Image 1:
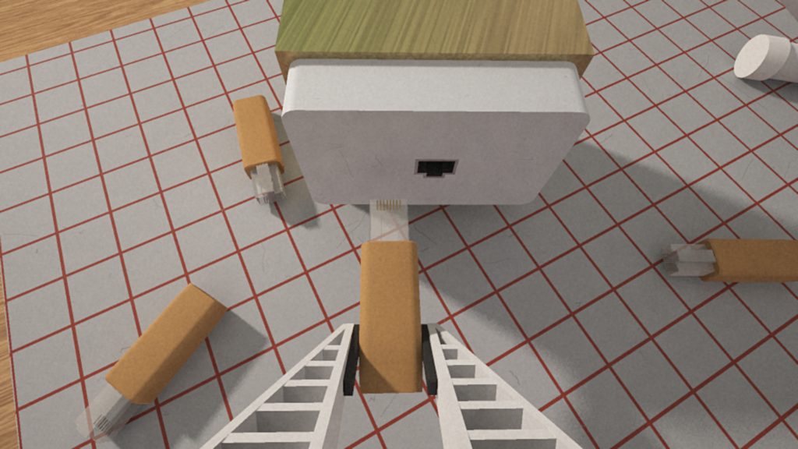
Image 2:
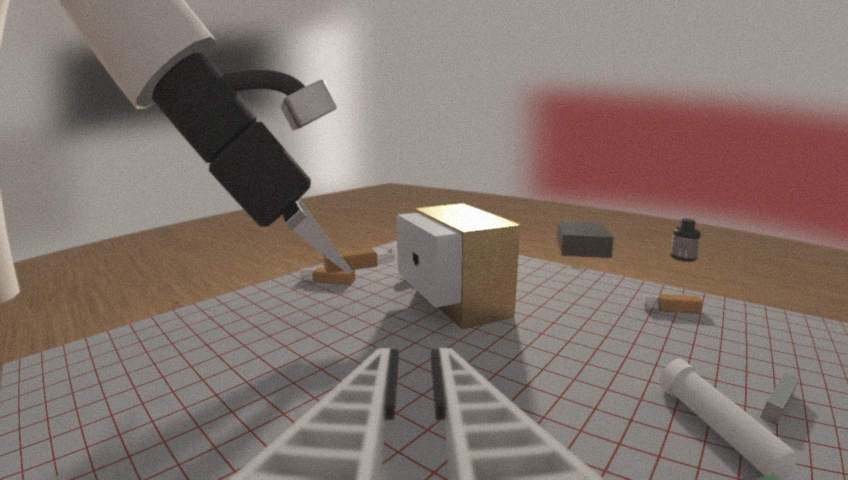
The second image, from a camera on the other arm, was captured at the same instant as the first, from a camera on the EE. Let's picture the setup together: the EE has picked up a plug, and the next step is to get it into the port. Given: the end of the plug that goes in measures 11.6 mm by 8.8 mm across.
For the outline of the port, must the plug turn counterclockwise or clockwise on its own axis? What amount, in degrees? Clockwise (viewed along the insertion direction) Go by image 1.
0°
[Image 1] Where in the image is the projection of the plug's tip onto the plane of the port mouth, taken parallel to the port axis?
(388, 166)
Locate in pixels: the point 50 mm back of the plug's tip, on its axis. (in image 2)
(331, 263)
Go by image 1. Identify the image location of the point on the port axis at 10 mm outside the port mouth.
(437, 193)
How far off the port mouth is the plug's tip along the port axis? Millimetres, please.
13.9 mm
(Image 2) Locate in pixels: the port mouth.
(415, 258)
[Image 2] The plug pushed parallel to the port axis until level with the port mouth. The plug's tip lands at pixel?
(408, 252)
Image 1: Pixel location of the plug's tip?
(388, 203)
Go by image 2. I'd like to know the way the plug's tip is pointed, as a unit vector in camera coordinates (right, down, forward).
[0.92, -0.11, 0.38]
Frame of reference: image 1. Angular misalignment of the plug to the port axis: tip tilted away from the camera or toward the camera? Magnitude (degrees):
0°
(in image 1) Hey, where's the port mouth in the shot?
(435, 167)
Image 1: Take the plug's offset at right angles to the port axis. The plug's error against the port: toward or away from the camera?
Toward
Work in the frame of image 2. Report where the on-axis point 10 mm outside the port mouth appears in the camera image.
(403, 260)
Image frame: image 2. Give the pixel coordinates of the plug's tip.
(392, 255)
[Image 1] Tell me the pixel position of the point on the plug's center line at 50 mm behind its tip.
(390, 373)
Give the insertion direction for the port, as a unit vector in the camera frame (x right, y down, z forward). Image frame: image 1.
[-0.01, -0.91, 0.42]
